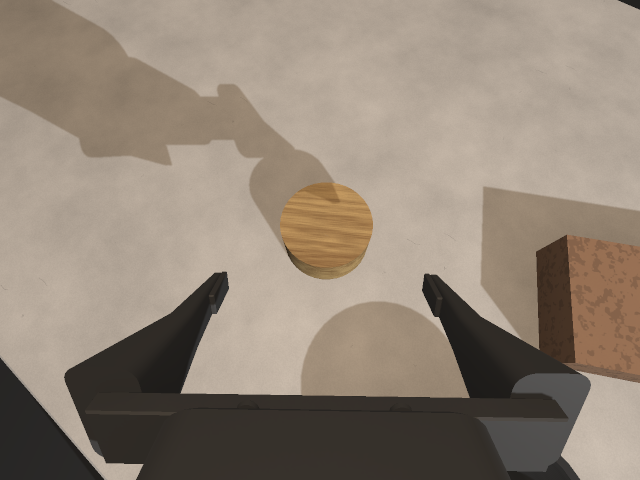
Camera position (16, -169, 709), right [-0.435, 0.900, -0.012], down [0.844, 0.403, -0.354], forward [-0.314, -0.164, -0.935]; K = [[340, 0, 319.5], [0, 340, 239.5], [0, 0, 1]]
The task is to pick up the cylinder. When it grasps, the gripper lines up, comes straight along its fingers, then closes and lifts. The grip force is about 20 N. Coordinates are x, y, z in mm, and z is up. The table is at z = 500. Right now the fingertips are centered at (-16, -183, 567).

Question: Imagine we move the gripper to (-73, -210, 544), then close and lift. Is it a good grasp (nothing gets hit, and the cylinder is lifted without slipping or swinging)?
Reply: No.
